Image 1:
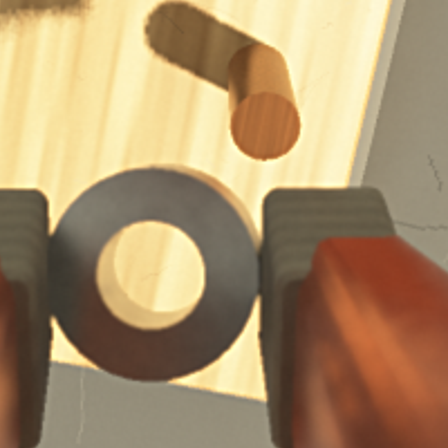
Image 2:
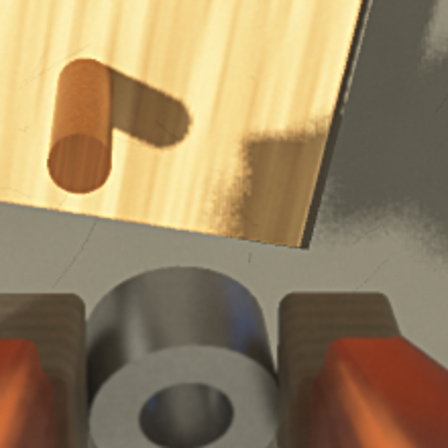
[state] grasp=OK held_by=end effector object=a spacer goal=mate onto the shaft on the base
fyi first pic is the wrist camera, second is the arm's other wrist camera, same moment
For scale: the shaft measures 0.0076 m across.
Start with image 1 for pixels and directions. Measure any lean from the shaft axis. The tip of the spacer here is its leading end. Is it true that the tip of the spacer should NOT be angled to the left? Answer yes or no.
no
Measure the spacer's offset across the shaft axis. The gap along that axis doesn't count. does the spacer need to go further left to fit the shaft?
no
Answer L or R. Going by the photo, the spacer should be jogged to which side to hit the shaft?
R
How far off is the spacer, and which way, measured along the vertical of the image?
1.1 mm toward the bottom
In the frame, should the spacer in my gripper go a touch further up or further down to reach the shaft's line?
up
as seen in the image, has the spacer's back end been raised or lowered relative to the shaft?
it's been raised.
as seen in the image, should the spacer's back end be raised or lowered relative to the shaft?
it should be lowered.
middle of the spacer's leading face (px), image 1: (163, 262)
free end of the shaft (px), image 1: (265, 126)
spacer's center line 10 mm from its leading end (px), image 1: (151, 274)
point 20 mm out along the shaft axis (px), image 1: (272, 175)
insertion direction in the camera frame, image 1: [0.07, -0.31, 0.95]
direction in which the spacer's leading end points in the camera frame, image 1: [0.14, -0.08, 0.99]
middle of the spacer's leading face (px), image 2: (174, 335)
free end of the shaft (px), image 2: (79, 164)
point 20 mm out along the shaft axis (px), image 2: (74, 236)
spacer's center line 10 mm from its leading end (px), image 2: (185, 412)
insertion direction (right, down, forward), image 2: [0.00, -0.49, 0.87]
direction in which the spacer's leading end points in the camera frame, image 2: [-0.07, -0.67, 0.74]
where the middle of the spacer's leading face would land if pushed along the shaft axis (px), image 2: (164, 154)
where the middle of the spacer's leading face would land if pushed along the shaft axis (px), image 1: (173, 135)
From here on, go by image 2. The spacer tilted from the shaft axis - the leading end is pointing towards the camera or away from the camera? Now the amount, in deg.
towards, 13.0°
